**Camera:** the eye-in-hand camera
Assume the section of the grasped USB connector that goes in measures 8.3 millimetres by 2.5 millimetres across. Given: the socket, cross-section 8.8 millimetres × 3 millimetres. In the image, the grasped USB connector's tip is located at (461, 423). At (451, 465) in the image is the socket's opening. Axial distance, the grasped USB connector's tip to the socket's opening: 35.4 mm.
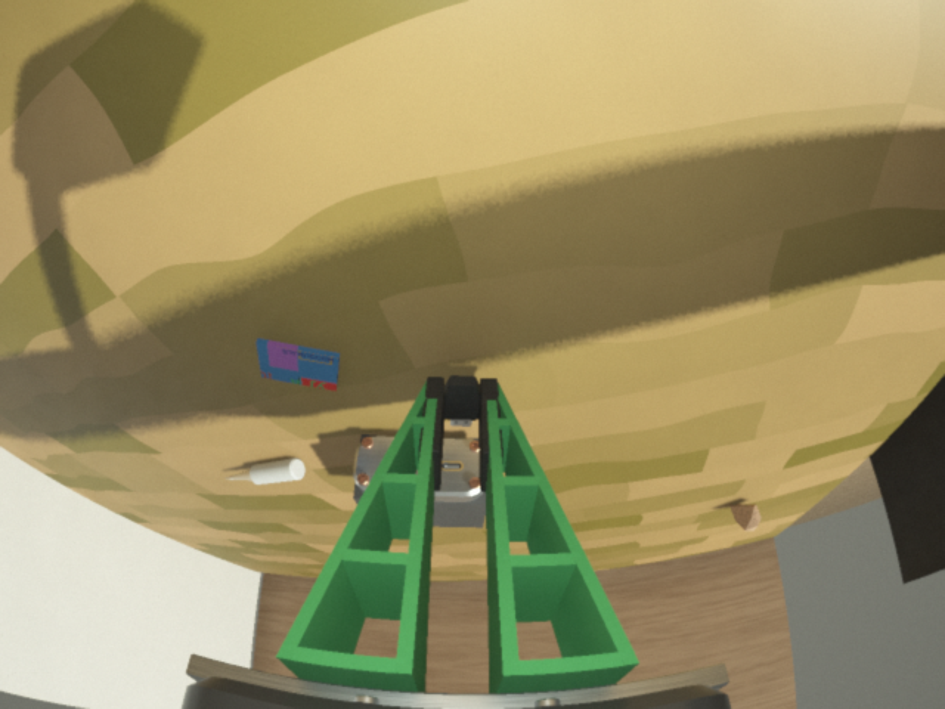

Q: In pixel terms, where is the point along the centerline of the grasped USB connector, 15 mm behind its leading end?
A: (461, 402)
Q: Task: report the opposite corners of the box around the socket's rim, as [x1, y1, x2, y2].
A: [441, 462, 461, 469]
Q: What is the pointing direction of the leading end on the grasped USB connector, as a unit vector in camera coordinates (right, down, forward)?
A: [-0.04, 0.63, 0.77]
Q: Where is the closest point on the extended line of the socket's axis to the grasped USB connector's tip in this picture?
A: (450, 429)
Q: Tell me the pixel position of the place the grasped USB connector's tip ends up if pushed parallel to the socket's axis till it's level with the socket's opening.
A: (460, 460)
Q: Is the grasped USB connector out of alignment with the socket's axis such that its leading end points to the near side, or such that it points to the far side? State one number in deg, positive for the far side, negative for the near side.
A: -3
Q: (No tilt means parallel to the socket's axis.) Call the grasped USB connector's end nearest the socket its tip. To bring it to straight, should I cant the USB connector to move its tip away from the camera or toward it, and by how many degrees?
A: Tip away from the camera, 3°
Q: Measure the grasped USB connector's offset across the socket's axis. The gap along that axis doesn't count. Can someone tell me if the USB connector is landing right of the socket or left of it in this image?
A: It's landing right of it.
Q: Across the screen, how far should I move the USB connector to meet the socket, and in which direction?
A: 4 mm to the left
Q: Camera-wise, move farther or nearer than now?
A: Nearer
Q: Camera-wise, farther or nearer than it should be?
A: Farther
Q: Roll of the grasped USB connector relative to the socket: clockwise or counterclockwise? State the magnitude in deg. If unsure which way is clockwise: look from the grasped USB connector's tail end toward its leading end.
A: 0 degrees
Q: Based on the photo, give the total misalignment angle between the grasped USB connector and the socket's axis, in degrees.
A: 3
